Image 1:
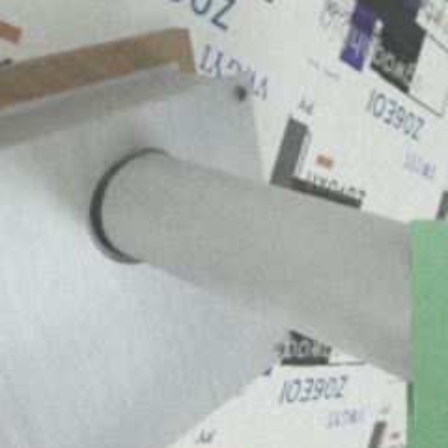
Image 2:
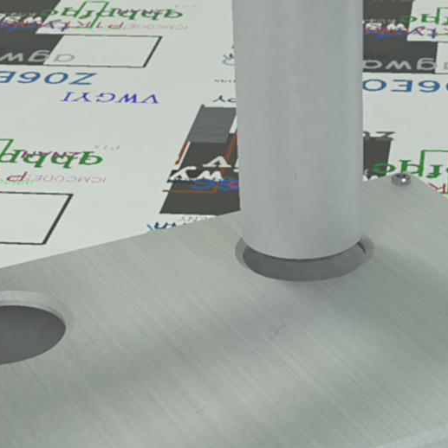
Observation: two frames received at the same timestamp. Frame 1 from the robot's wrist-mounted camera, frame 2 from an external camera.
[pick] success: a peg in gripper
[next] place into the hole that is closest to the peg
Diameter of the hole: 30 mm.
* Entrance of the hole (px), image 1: (142, 206)
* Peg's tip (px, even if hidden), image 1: (147, 204)
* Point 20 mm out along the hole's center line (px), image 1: (187, 223)
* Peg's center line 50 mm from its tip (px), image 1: (272, 250)
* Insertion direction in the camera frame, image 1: [-0.80, -0.22, 0.56]
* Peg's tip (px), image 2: (302, 238)
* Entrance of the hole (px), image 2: (304, 248)
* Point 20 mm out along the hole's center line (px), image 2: (302, 174)
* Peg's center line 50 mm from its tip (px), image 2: (298, 43)
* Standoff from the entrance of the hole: 2.3 mm
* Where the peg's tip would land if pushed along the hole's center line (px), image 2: (302, 246)
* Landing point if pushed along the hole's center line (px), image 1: (142, 202)
